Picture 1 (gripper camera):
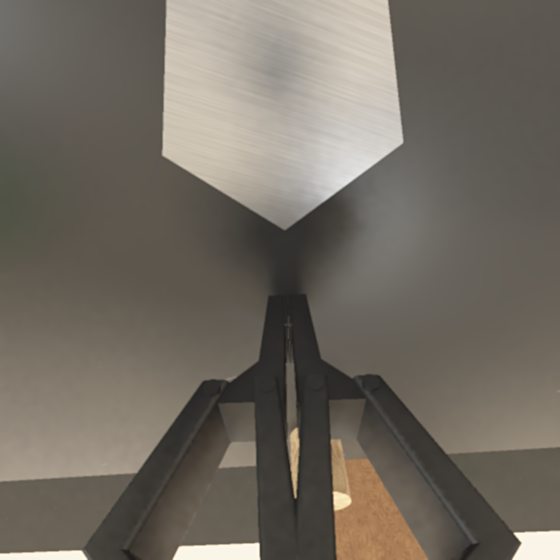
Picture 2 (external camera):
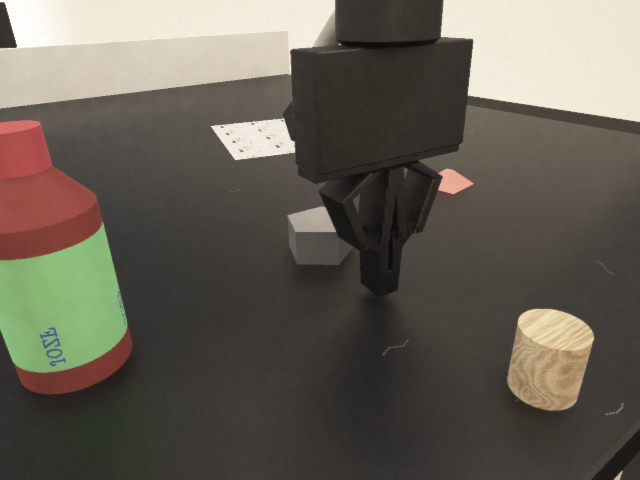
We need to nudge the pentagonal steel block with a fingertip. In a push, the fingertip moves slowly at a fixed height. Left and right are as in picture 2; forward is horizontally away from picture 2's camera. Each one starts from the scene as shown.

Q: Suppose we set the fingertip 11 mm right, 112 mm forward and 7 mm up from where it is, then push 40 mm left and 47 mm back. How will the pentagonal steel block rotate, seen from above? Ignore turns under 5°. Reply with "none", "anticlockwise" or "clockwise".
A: clockwise

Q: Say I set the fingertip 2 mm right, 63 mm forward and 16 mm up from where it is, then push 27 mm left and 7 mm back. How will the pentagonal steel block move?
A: It slides, and turns clockwise by about 10° (seen from above).

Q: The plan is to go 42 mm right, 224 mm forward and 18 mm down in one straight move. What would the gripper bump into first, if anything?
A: The table

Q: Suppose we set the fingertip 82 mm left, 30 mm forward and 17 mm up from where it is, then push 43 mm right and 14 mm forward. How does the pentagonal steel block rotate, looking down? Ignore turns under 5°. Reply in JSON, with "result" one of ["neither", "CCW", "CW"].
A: {"result": "CCW"}

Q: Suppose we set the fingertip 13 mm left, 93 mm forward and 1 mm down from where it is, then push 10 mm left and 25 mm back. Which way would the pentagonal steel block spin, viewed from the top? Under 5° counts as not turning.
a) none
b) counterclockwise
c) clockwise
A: c

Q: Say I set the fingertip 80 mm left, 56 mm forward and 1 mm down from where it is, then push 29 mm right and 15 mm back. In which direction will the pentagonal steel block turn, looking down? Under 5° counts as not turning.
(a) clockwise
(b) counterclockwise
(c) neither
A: b

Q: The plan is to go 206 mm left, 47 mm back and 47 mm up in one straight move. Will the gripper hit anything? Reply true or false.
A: true

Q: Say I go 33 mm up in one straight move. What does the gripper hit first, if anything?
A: Nothing

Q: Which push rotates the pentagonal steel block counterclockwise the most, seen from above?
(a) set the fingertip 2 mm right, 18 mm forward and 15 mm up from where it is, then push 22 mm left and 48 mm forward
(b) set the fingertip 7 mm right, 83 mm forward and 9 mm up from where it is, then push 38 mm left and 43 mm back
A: (a)

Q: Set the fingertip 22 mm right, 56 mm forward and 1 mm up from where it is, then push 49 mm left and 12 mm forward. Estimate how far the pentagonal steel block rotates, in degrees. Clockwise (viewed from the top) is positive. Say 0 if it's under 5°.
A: -18
